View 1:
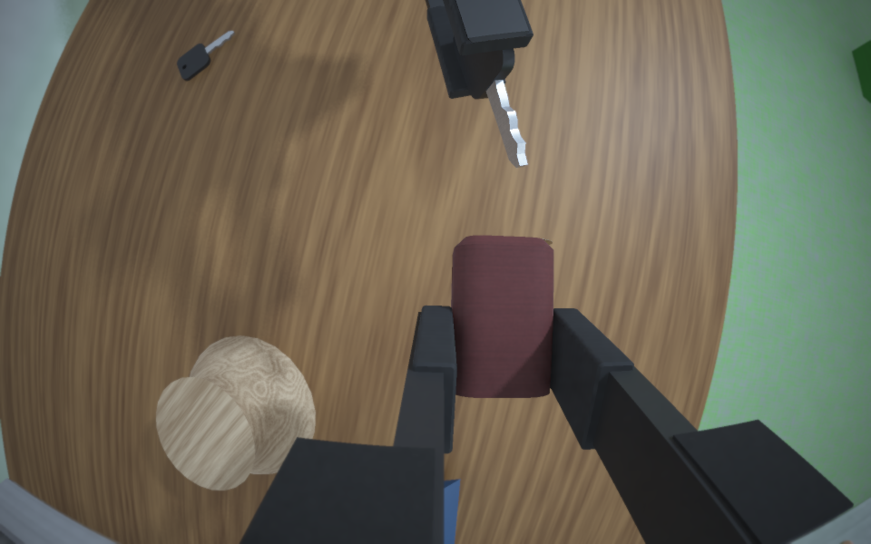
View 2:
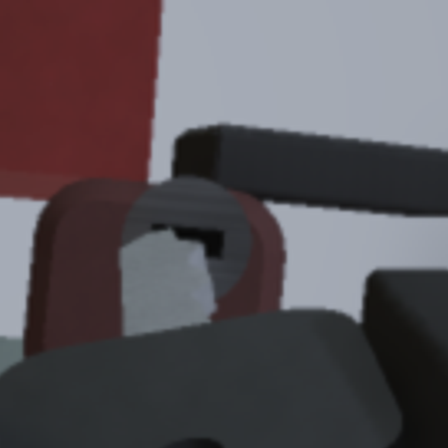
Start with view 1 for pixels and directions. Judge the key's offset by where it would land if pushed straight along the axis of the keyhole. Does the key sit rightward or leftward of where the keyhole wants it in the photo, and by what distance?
Leftward, 0.8 mm

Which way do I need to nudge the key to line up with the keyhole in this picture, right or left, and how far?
Right, 0.8 mm

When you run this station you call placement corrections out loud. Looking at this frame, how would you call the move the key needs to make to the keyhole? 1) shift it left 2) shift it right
2

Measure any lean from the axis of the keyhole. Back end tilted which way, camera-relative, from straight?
Toward the camera.

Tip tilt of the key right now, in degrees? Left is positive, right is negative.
-16°

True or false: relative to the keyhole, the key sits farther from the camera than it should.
True

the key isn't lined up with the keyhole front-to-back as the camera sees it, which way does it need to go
forward, toward the camera
